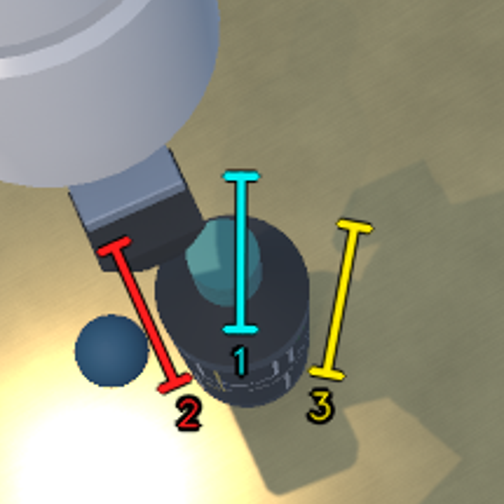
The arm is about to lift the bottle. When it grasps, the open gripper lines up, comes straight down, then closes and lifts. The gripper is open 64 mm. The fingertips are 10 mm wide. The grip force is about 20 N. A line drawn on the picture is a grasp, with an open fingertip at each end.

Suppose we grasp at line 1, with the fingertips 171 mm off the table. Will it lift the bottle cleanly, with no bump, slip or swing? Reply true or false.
true
